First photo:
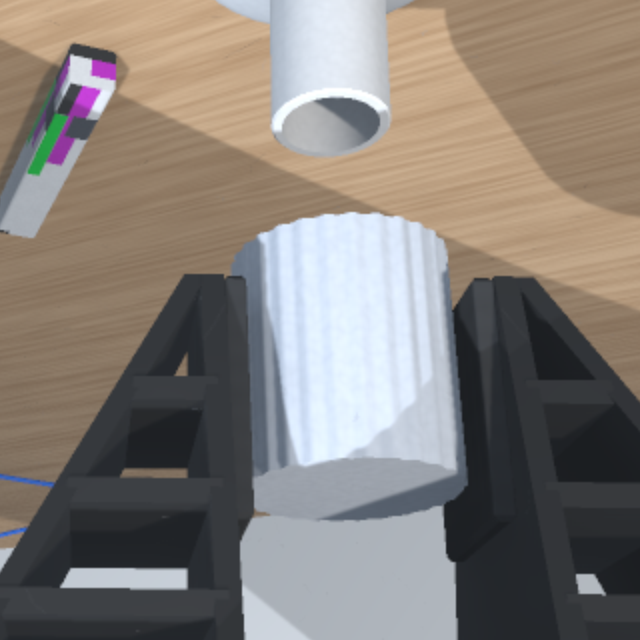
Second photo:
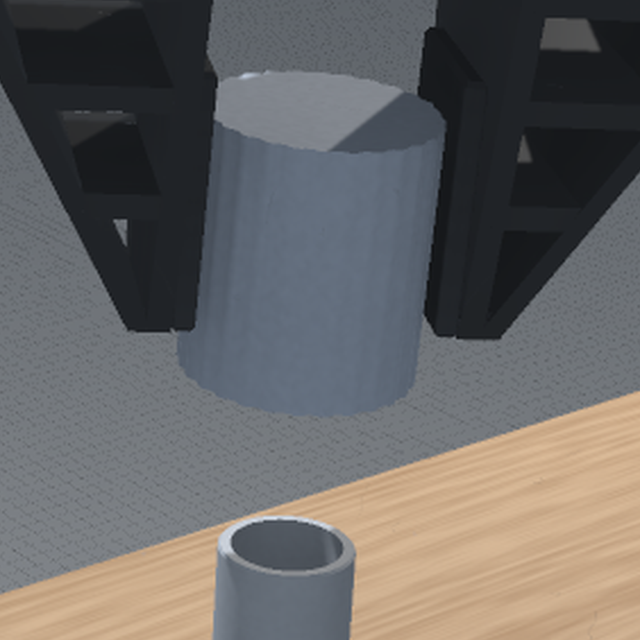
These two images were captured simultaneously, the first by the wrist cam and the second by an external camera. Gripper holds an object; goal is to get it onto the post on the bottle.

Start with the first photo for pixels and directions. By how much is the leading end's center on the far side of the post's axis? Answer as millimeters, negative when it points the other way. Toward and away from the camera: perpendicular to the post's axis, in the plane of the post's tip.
-1.0

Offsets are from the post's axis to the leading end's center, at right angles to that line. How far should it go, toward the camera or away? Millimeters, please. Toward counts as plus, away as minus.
-1.0 mm

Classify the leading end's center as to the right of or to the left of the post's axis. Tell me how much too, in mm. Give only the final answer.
Right, 0.2 mm

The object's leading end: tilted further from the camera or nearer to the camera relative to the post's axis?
Nearer

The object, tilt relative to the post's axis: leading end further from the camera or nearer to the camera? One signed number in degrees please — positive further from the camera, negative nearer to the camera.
-2
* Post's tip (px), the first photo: (330, 125)
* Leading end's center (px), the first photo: (337, 263)
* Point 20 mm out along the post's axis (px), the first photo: (336, 318)
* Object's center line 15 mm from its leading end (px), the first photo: (346, 422)
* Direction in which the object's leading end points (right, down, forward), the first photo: [0.02, -0.94, 0.33]
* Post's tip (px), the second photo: (286, 544)
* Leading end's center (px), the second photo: (295, 364)
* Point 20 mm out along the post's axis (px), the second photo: (301, 310)
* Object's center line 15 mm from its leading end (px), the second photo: (314, 185)
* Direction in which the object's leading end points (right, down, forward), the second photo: [-0.08, 0.94, 0.32]
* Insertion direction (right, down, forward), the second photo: [-0.04, 0.96, 0.29]
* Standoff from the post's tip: 15.1 mm
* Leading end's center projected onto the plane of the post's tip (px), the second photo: (285, 538)
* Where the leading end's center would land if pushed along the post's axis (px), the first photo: (333, 119)
